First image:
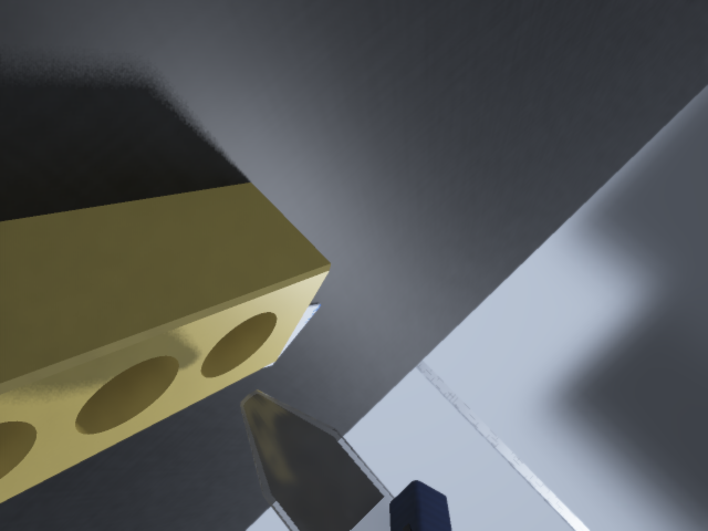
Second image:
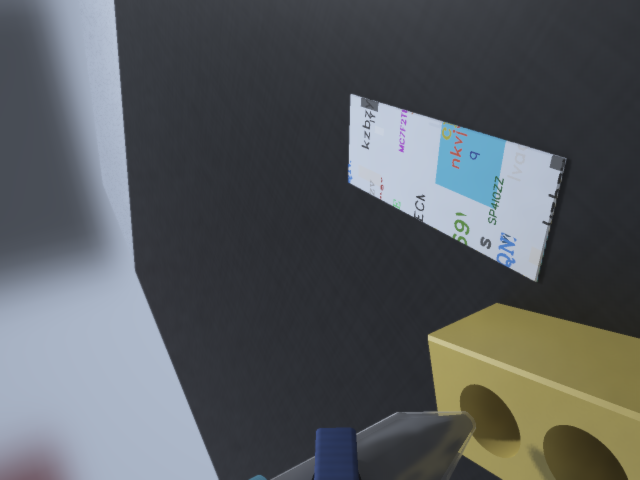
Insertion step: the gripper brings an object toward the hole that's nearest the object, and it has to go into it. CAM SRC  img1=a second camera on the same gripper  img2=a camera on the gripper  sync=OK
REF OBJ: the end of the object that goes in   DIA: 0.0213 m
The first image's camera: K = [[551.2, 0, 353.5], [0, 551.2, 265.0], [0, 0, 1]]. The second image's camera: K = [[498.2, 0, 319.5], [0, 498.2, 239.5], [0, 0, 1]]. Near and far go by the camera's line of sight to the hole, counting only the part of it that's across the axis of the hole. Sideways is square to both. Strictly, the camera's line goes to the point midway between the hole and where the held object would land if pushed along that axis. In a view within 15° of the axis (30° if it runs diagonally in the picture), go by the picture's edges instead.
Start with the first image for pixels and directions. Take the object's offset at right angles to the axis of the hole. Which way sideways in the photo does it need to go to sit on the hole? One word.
right

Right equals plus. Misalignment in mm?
-6.2 mm

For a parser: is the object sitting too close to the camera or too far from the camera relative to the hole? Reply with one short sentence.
It is too far from the camera.

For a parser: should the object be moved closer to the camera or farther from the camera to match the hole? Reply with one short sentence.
It should be moved closer to the camera.

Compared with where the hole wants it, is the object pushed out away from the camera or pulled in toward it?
Pushed out
